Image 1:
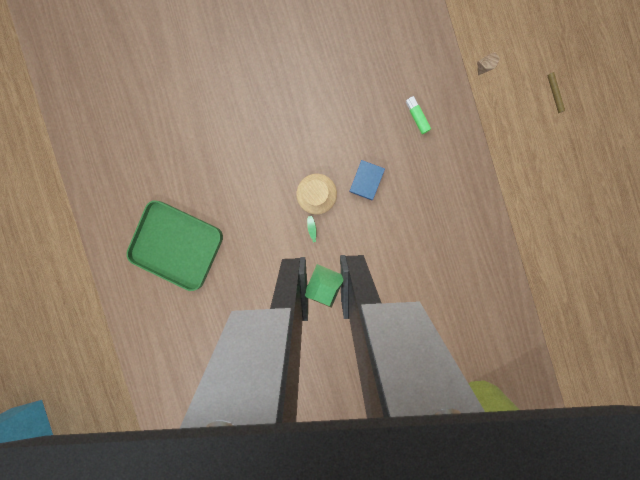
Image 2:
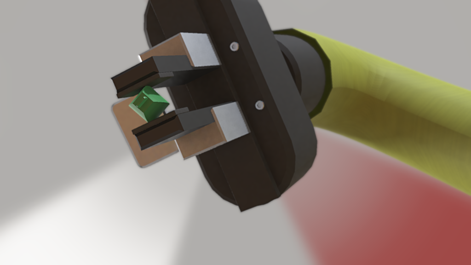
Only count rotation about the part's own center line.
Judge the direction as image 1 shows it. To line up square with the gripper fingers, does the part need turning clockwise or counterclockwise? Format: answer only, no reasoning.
Counterclockwise
